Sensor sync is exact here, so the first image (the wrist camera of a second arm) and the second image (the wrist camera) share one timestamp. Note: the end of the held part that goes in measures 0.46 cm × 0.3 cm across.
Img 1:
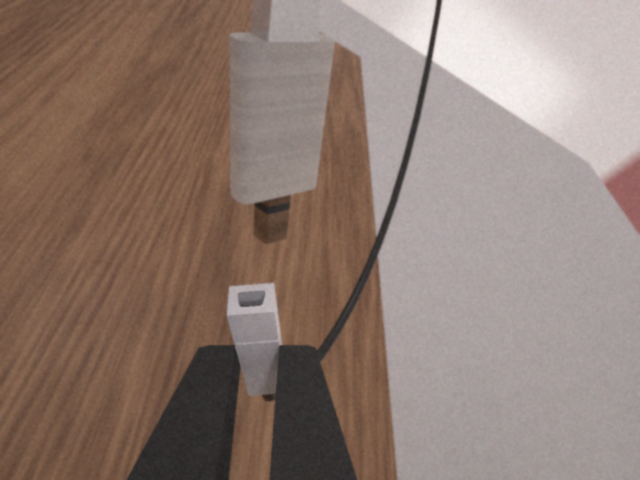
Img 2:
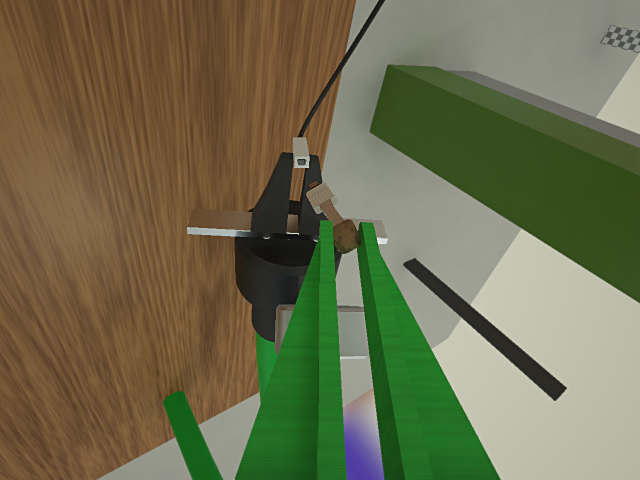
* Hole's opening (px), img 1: [251, 298]
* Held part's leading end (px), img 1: [271, 236]
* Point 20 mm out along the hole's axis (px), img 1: [234, 212]
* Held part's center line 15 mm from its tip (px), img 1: [278, 136]
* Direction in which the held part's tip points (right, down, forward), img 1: [-0.12, 0.80, 0.59]
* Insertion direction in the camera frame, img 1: [0.01, 0.73, 0.69]
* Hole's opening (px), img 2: [301, 162]
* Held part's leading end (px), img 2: [313, 185]
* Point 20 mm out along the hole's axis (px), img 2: [303, 178]
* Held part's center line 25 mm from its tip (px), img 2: [325, 204]
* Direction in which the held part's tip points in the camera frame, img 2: [-0.24, -0.49, 0.84]
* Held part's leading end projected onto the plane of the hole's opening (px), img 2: [311, 169]
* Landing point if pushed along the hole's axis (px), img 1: [281, 316]
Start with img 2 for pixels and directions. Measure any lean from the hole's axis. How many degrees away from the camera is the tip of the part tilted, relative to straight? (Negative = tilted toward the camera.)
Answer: 5°
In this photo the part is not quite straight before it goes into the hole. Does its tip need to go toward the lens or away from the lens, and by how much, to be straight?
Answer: Toward the lens, 5°
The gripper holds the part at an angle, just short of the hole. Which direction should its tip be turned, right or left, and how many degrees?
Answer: Right, 9 degrees
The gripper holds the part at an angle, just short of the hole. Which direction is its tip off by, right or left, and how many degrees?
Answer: Left, 9 degrees
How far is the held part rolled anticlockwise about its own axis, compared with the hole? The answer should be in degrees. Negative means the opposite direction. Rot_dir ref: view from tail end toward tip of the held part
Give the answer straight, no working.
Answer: 29
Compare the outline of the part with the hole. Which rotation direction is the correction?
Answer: Clockwise
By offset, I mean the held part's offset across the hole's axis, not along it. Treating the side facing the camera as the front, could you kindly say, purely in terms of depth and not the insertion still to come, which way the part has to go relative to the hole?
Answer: Toward the front
